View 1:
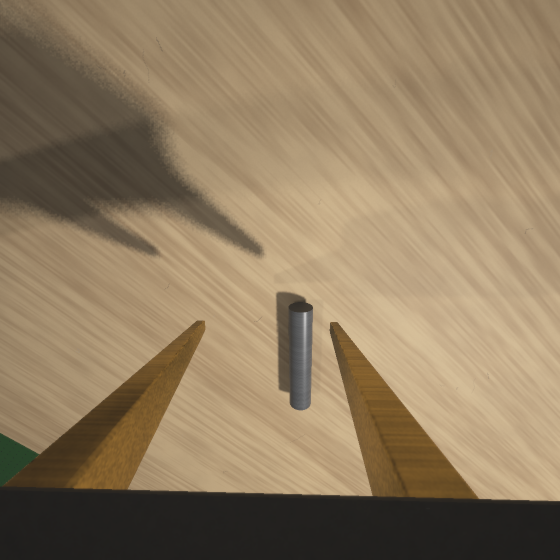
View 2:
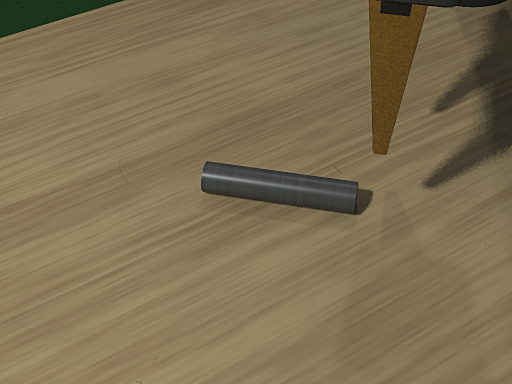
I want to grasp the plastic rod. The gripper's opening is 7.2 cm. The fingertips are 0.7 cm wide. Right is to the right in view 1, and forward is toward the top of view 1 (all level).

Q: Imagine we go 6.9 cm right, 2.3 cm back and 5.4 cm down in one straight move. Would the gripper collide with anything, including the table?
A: Yes
